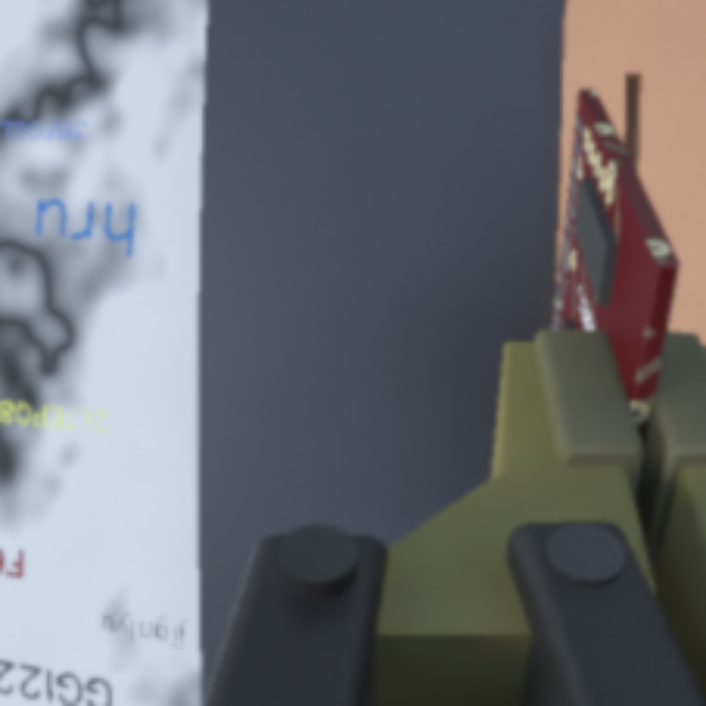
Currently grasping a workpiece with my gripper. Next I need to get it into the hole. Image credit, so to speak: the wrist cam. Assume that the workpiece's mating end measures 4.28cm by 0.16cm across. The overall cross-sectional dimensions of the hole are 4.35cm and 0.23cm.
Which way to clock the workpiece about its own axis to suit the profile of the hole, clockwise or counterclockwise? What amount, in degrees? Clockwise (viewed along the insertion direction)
counterclockwise, 0.9°
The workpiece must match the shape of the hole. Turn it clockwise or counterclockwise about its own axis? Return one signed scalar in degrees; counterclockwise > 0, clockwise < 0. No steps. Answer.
0.9
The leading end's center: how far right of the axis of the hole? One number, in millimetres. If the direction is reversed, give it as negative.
-10.4
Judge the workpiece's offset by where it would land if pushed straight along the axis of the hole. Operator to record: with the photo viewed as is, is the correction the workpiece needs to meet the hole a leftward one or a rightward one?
Rightward
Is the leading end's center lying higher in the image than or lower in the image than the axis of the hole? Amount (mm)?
lower, 8.2 mm
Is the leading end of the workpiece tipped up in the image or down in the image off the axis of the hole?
up
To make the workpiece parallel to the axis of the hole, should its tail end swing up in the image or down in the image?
up
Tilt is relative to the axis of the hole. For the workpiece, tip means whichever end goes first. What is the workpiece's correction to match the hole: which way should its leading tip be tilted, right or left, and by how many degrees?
Right, 7.2 degrees
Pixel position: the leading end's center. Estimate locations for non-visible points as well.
x=564, y=292
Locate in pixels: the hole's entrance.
x=629, y=227
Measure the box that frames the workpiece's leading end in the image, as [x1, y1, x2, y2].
[535, 90, 595, 457]
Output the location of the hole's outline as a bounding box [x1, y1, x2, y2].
[614, 72, 641, 383]
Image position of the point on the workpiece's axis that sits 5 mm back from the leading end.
x=571, y=319
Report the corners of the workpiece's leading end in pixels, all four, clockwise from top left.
x=577, y=90, x=595, y=91, x=549, y=457, x=535, y=457
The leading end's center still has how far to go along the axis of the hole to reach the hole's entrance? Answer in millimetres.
Can't tell exactly when looking along the axis: about 38 to 54 mm. A look from the side would help.
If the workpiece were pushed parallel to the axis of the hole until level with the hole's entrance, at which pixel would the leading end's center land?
x=554, y=284
